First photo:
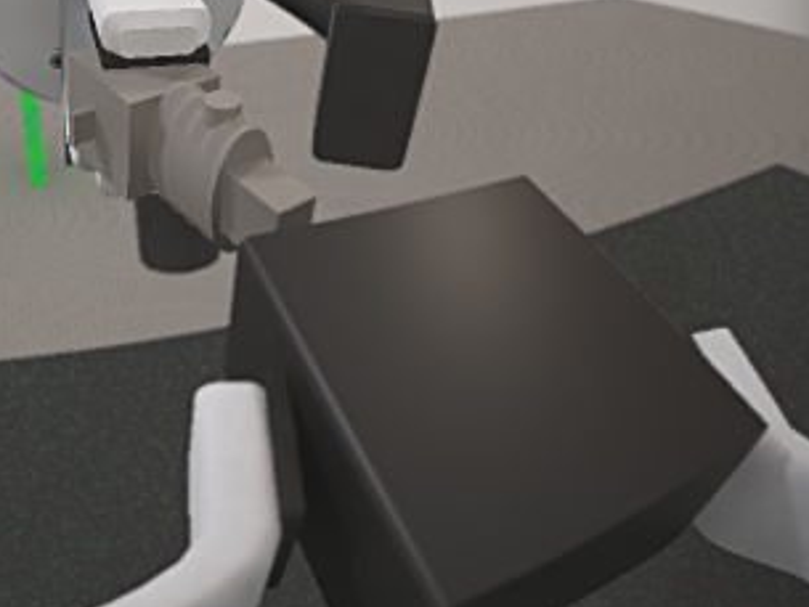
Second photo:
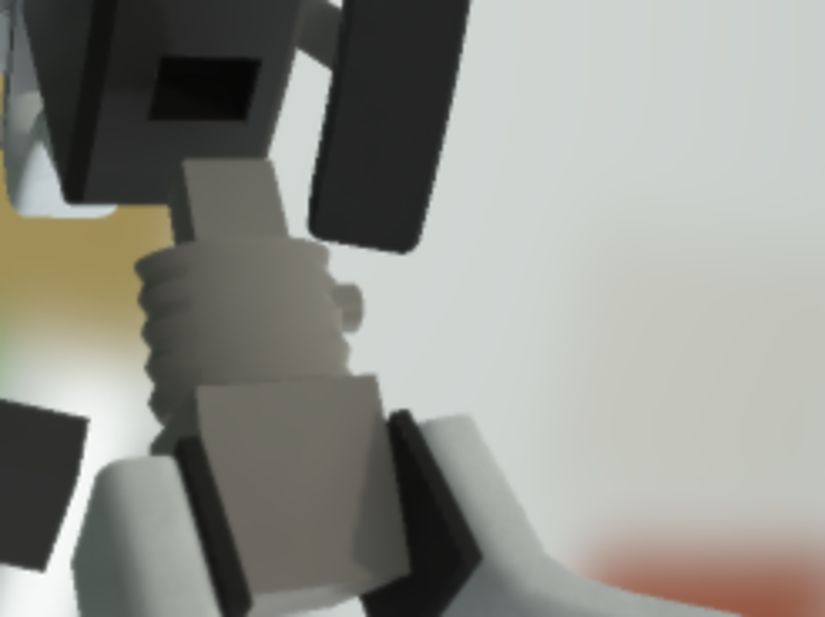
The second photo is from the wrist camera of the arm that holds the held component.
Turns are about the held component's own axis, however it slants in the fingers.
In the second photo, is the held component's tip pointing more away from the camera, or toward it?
away
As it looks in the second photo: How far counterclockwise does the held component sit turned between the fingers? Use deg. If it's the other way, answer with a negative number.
1
